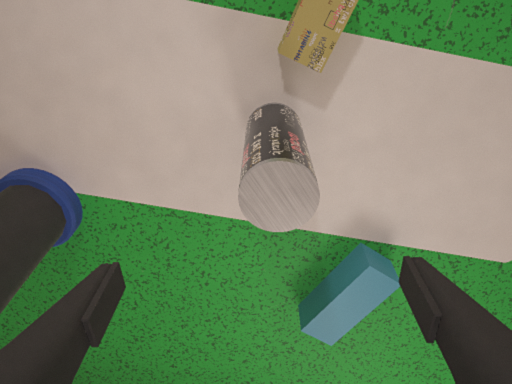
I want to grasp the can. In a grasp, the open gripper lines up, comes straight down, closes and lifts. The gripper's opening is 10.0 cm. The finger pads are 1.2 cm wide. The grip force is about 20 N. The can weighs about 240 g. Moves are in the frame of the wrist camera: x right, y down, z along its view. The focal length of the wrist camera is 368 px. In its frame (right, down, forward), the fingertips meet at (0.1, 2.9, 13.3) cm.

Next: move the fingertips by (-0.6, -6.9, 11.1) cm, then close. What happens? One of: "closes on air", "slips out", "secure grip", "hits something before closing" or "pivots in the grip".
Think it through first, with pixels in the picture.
Open fingertips: (174, 133) and (325, 128)
Their height above the table: 10.8 cm
Way in: clear.
Between the pads: nothing. They close 0.5 cm to the side of it.
Answer: closes on air

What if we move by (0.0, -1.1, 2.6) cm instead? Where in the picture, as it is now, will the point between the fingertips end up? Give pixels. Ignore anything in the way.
(259, 232)

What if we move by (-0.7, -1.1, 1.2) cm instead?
(242, 236)

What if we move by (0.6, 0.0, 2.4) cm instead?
(273, 259)

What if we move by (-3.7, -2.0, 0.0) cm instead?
(158, 216)

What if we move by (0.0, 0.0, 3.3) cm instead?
(259, 255)

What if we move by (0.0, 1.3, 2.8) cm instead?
(259, 287)

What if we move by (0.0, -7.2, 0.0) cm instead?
(259, 73)

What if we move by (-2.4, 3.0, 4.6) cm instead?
(209, 312)
